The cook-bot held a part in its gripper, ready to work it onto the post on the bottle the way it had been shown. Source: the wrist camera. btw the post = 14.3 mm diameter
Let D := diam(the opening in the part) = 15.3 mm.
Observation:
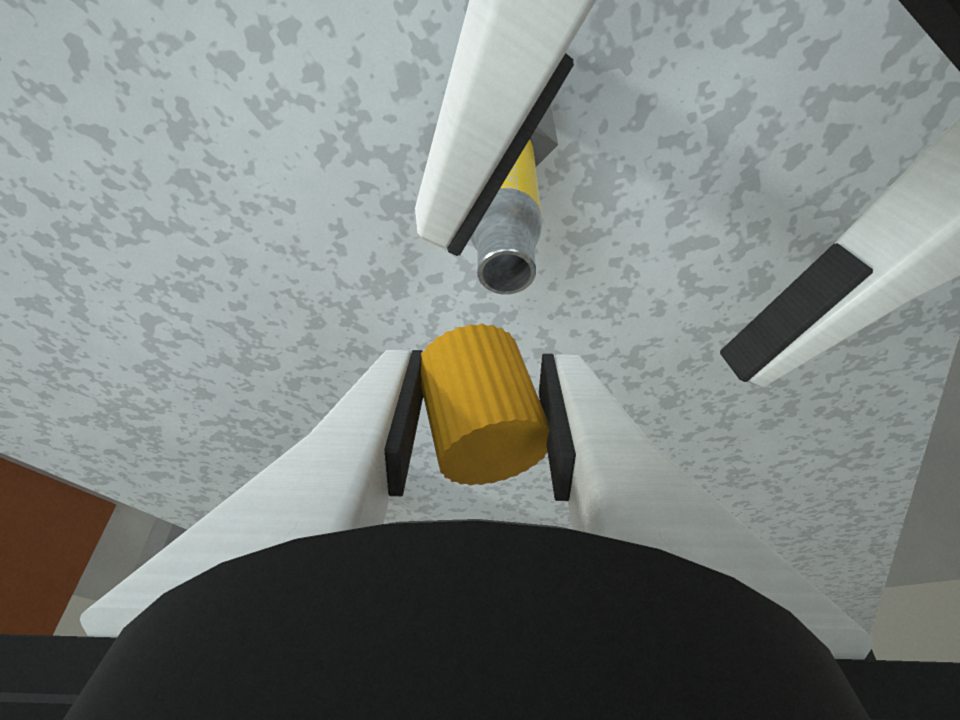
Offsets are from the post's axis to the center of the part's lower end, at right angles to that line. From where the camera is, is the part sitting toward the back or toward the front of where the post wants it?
front
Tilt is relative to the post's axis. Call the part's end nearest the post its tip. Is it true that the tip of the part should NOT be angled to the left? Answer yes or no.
yes
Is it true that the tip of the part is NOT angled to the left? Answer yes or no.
no
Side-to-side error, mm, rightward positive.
-9 mm
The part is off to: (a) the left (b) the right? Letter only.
a
